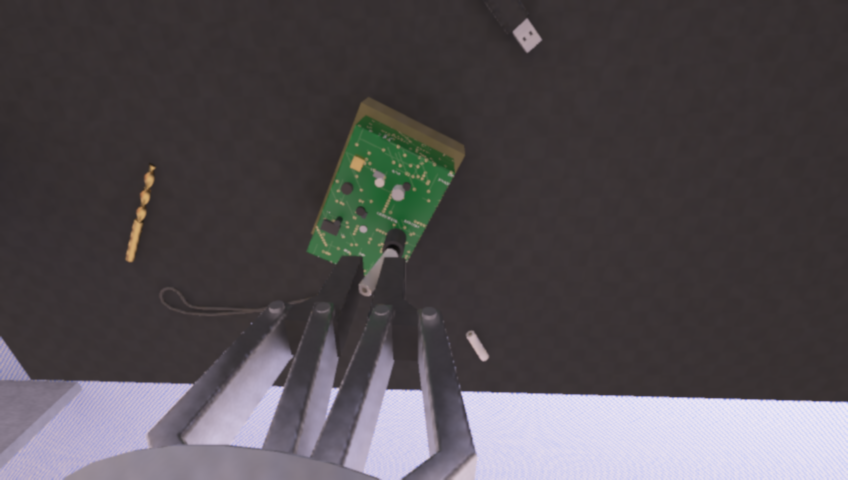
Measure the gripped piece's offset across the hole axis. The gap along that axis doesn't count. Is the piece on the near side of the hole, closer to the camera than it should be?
Yes

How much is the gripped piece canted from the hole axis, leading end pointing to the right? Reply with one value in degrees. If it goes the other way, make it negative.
16

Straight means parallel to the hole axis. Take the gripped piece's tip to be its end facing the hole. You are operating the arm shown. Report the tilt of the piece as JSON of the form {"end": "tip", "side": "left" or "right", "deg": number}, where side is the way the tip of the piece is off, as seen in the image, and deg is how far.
{"end": "tip", "side": "right", "deg": 16}

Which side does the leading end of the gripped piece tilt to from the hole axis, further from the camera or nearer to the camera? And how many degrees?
12 degrees nearer

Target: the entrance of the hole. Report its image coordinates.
[392, 250]

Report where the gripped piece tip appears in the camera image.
[391, 254]

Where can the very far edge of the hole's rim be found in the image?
[391, 257]

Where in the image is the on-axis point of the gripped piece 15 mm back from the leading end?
[375, 275]

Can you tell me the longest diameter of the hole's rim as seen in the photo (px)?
15

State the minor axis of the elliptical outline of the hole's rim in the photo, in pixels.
13

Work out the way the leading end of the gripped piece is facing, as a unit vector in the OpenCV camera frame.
[0.37, -0.54, 0.76]

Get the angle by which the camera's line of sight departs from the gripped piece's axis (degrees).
45

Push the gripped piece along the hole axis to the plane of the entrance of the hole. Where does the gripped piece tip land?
[393, 246]

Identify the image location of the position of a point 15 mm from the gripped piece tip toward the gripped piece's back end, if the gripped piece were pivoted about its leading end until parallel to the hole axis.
[386, 273]
